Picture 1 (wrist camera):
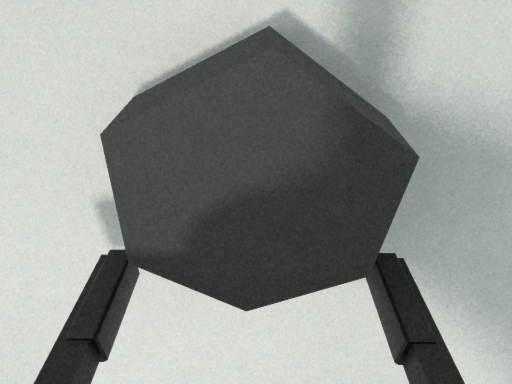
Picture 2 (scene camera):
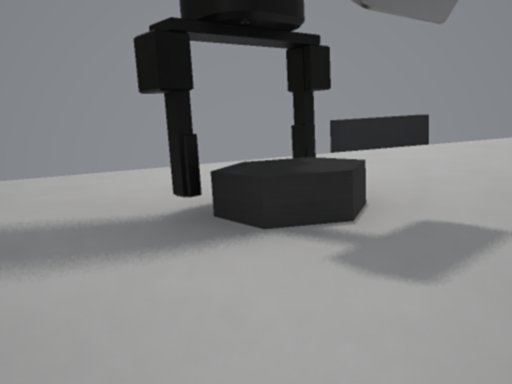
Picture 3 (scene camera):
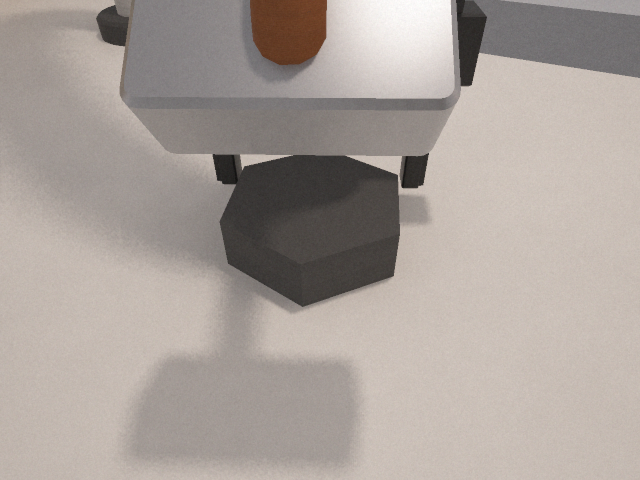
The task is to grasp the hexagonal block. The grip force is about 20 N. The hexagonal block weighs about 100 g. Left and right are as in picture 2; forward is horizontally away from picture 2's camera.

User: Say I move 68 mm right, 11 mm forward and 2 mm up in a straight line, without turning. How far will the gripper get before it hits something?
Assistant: About 6 mm
